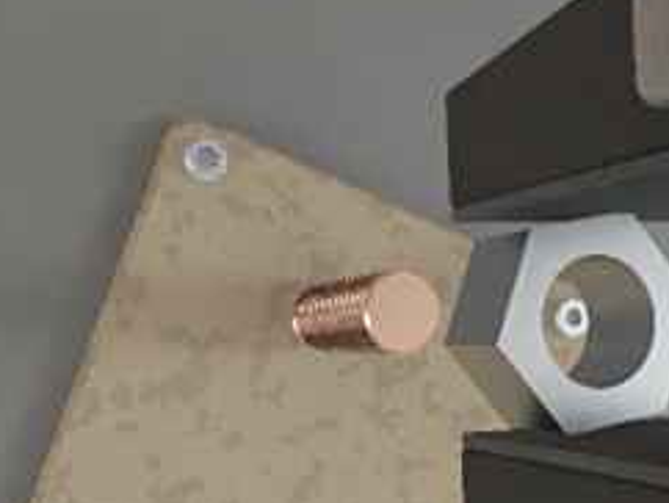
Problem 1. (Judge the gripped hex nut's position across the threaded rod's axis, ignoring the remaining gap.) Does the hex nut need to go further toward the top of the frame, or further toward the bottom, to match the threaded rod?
Further toward the top
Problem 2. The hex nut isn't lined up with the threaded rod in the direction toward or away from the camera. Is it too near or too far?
Too near
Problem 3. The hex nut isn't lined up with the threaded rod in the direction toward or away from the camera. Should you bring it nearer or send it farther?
Farther
